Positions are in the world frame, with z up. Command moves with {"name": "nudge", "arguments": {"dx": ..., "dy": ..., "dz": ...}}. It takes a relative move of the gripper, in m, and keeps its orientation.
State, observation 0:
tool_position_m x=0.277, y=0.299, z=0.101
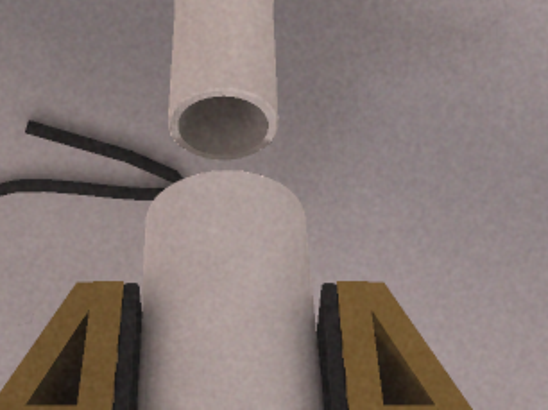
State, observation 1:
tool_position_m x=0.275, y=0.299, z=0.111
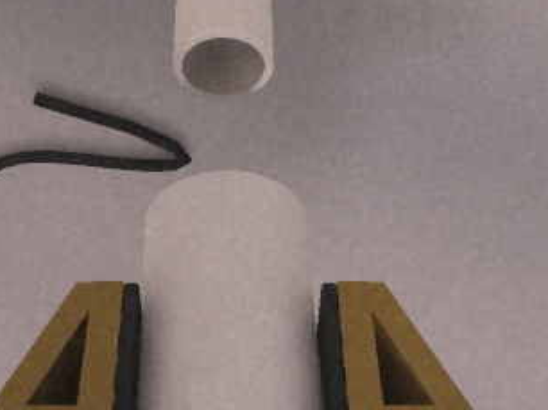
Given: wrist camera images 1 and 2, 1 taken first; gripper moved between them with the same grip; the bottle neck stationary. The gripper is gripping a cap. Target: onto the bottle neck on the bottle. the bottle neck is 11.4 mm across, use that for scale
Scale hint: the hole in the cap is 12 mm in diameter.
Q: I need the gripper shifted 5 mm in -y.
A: {"name": "nudge", "arguments": {"dx": 0.000, "dy": -0.005, "dz": 0.000}}
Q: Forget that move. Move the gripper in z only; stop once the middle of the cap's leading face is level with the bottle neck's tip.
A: {"name": "nudge", "arguments": {"dx": 0.000, "dy": 0.000, "dz": -0.017}}
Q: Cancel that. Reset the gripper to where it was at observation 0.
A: {"name": "nudge", "arguments": {"dx": 0.002, "dy": 0.000, "dz": -0.010}}
